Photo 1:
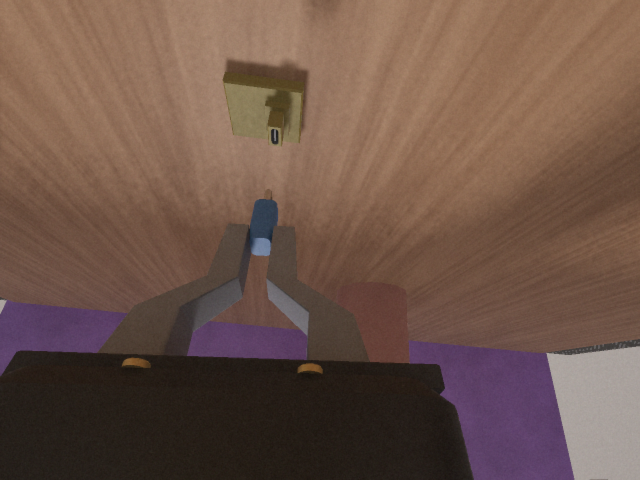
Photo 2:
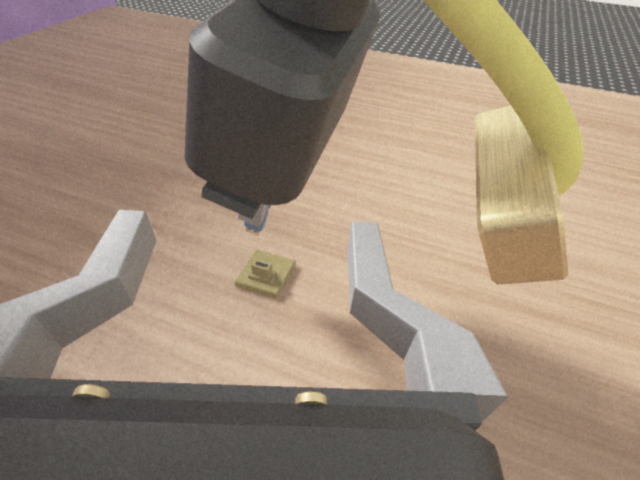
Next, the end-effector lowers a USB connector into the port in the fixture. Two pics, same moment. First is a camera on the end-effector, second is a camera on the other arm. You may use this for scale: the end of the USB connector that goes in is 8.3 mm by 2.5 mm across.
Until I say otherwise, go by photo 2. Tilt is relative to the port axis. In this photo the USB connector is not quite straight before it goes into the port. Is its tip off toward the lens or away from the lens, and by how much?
Away from the lens, 10°
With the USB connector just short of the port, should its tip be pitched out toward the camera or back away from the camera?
Out toward the camera
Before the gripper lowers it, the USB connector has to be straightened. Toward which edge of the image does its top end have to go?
Left
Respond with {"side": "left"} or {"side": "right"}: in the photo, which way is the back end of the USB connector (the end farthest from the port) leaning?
{"side": "right"}
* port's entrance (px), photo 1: (274, 136)
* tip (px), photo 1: (269, 197)
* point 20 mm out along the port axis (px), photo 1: (268, 177)
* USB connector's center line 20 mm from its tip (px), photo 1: (262, 236)
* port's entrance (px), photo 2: (261, 264)
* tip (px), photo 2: (252, 232)
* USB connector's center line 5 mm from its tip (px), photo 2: (253, 227)
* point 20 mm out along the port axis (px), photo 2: (259, 241)
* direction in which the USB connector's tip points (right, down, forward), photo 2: [-0.28, 0.61, 0.74]
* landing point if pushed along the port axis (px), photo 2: (256, 264)
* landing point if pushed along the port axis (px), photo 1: (277, 142)
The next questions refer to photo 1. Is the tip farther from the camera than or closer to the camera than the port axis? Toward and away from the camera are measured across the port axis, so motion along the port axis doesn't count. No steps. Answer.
farther
